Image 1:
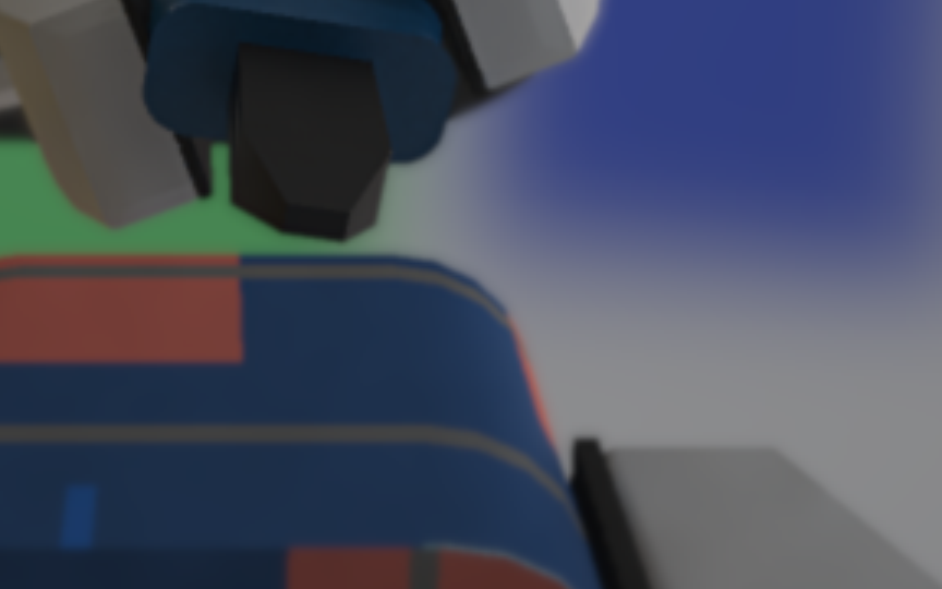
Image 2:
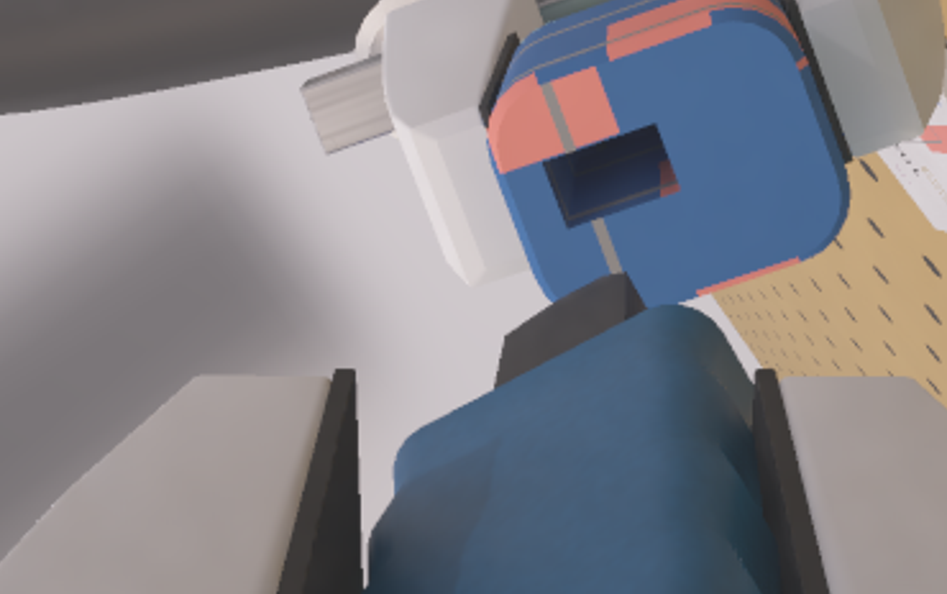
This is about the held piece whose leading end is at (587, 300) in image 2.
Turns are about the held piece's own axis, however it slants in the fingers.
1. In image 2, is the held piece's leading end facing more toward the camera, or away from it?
away

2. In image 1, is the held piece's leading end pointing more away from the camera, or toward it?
toward

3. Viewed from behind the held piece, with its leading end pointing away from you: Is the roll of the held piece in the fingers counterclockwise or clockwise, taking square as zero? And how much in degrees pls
counterclockwise, 30°
